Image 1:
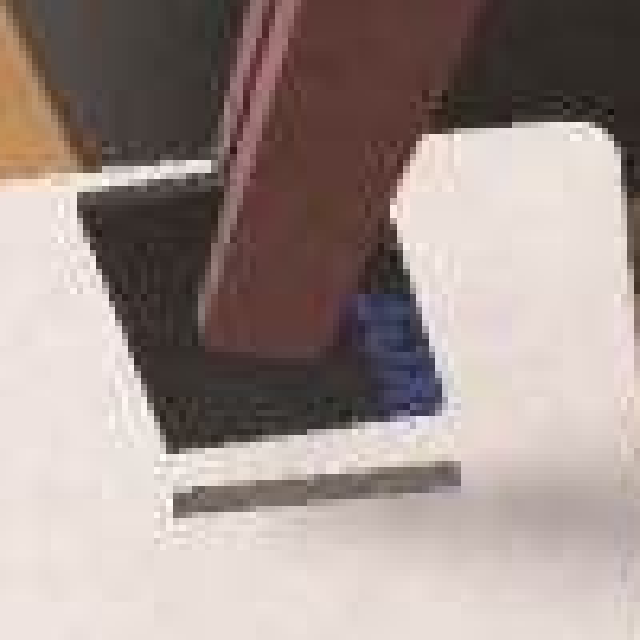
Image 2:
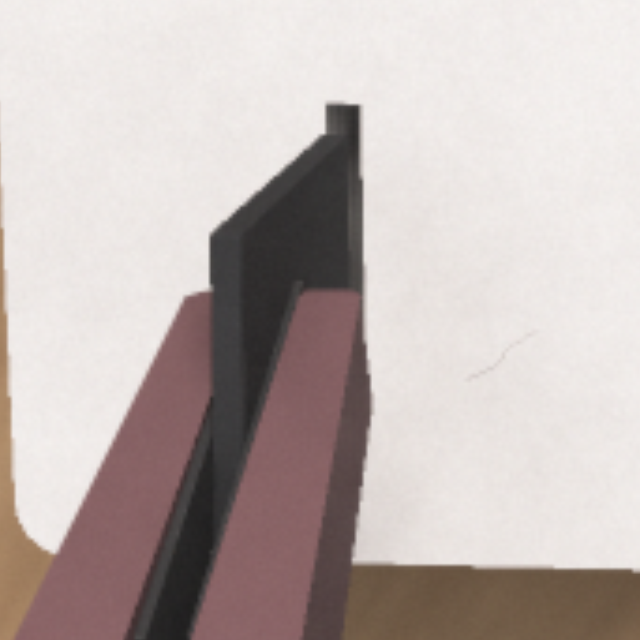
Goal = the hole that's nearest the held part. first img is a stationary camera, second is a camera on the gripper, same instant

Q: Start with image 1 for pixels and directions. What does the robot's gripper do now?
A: Swing the held part's tail end 3.8° right and 2.6° towards the camera, pivoting on its leading end. Move the held part 1 mm towards the camera. Then slide it straight in.
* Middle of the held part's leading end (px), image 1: [306, 425]
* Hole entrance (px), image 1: [315, 489]
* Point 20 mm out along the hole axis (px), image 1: [283, 347]
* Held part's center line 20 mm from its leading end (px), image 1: [255, 274]
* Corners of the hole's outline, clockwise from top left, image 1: [171, 489], [458, 459], [460, 488], [172, 518]
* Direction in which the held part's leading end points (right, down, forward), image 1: [0.17, 0.48, 0.86]
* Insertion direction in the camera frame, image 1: [0.10, 0.45, 0.89]
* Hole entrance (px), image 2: [346, 246]
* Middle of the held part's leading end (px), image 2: [336, 280]
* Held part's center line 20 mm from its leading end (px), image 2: [274, 361]
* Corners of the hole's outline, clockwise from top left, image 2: [325, 103], [360, 104], [366, 387], [332, 386]
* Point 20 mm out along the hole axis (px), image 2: [280, 336]
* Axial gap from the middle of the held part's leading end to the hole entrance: 8 mm
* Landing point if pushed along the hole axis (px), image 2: [359, 249]
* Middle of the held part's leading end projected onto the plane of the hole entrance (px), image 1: [317, 478]
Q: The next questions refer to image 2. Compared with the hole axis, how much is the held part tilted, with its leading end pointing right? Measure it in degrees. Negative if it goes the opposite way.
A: -2.0
